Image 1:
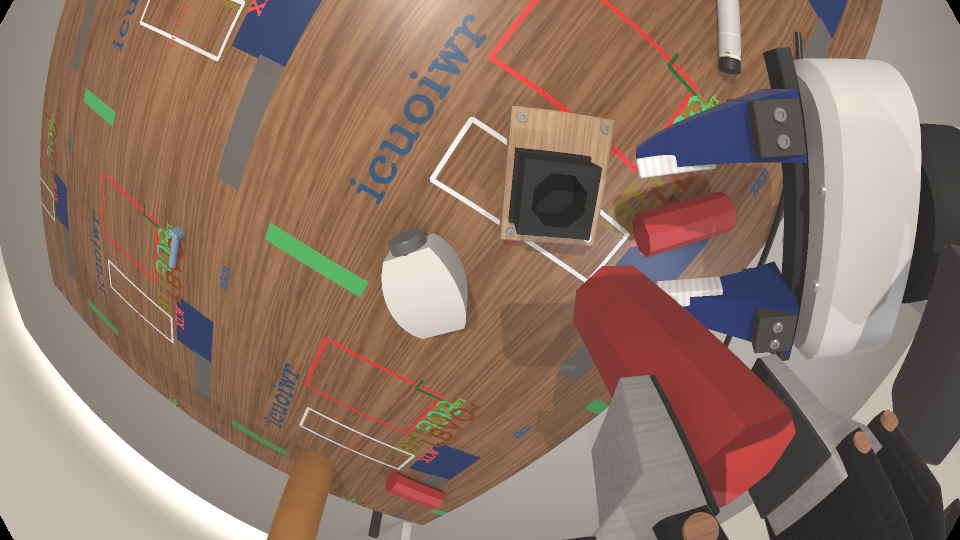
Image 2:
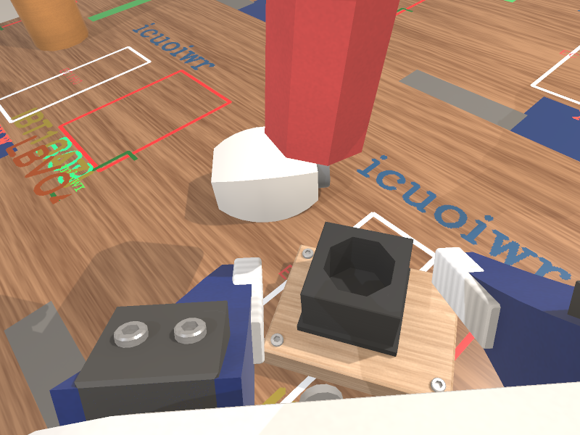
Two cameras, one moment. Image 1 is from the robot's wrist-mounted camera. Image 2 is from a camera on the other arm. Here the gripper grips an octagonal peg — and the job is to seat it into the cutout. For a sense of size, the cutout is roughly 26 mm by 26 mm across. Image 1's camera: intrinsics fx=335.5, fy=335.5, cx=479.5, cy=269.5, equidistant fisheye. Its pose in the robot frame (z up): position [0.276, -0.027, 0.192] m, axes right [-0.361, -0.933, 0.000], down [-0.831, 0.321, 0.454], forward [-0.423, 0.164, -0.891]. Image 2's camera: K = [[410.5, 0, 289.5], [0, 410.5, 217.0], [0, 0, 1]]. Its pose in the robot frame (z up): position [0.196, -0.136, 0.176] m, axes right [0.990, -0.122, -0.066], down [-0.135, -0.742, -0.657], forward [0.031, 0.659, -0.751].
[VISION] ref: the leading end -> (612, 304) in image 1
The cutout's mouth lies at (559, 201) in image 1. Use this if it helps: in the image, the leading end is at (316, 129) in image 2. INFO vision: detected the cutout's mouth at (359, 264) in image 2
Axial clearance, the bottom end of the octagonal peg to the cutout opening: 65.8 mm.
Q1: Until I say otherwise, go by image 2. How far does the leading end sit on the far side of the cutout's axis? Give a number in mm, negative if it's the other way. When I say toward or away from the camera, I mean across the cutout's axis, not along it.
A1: -2.6
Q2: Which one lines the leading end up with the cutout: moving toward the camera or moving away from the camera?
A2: Away
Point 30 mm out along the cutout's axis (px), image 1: (576, 221)
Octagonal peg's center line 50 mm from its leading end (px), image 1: (693, 410)
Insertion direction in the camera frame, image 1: [0.00, -0.45, 0.89]
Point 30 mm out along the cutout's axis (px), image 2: (364, 213)
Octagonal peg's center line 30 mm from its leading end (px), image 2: (331, 17)
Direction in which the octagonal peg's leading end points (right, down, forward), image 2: [-0.05, 0.63, 0.77]
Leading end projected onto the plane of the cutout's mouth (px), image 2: (319, 268)
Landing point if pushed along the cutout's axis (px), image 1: (566, 231)
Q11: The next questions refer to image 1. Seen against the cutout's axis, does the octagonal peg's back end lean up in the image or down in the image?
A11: Up
